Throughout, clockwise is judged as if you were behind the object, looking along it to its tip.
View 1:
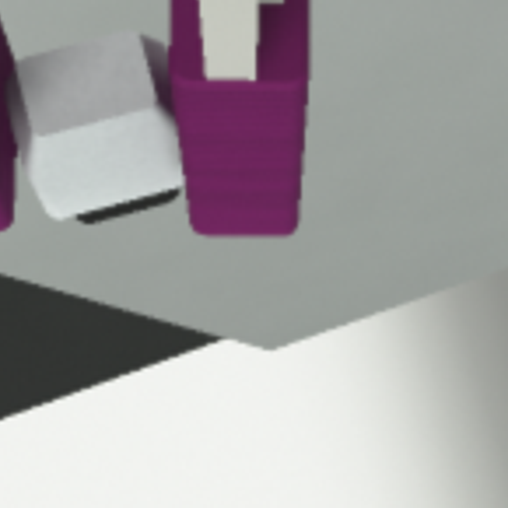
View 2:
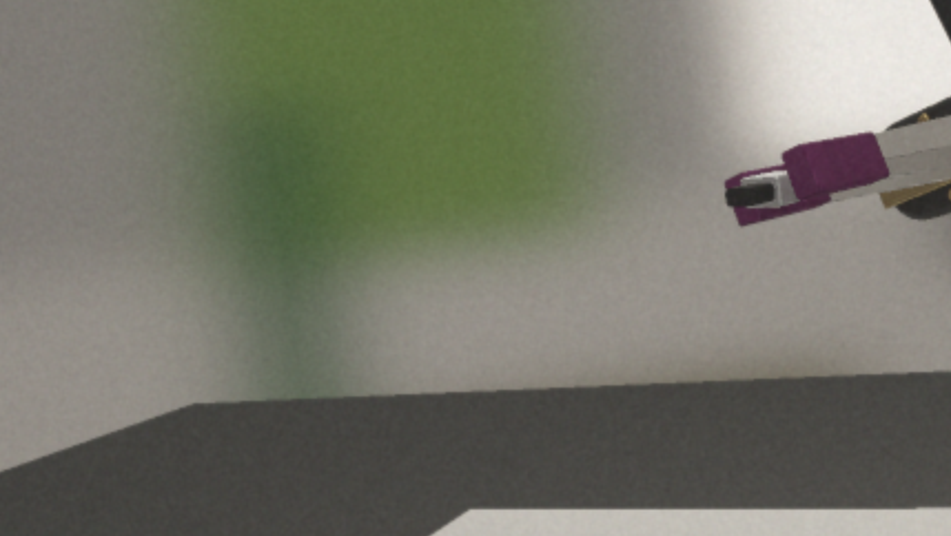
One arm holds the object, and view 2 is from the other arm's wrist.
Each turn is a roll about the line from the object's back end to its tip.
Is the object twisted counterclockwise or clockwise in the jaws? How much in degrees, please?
counterclockwise, 16°
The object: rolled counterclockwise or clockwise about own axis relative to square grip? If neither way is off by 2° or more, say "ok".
counterclockwise
